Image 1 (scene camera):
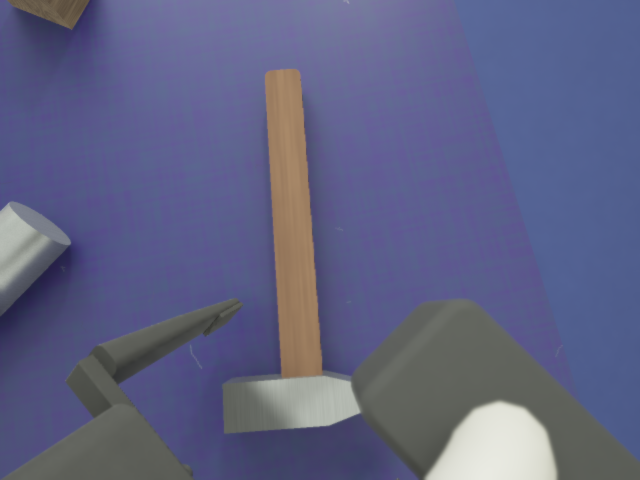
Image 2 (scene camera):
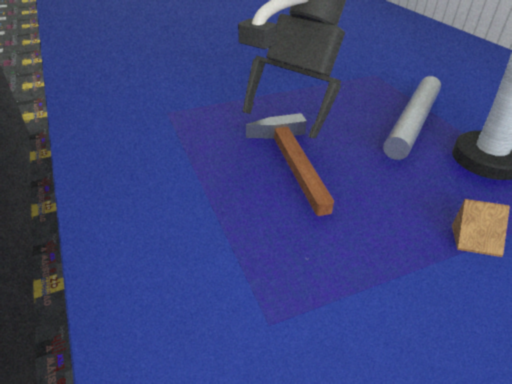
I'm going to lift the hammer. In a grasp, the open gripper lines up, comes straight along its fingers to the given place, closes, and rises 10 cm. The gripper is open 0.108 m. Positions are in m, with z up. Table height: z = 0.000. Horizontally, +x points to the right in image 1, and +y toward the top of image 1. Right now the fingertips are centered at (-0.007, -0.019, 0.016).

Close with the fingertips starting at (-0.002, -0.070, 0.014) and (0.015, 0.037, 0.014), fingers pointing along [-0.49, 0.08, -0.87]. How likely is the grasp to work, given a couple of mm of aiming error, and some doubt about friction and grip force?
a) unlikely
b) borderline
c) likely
c
